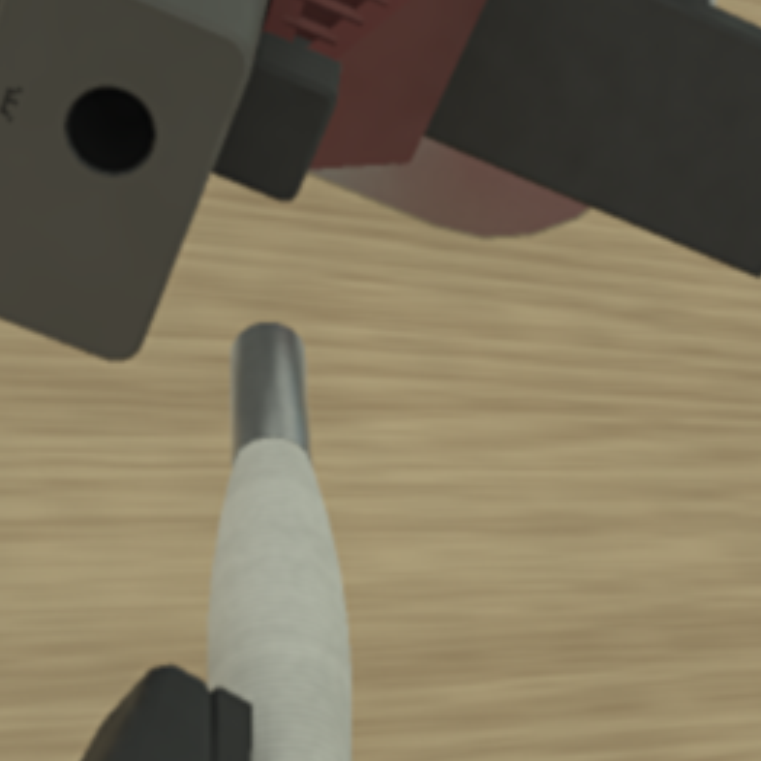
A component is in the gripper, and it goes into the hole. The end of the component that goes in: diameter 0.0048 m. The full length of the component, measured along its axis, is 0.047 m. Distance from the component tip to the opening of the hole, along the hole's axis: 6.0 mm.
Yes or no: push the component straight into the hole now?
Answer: No. Swing the component's back end 7° to the left and 6° nearer to the camera, pivoting on its tip. Shift the component 13.1 mm to the left and 8.8 mm nearer to the camera. Then guide it straight in.
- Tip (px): (267, 351)
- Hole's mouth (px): (110, 131)
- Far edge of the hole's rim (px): (101, 171)
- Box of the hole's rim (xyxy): [67, 88, 153, 173]
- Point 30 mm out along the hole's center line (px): (26, 344)
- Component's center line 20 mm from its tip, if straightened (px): (242, 515)
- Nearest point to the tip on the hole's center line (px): (96, 166)
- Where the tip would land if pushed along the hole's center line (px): (274, 311)
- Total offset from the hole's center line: 15.8 mm
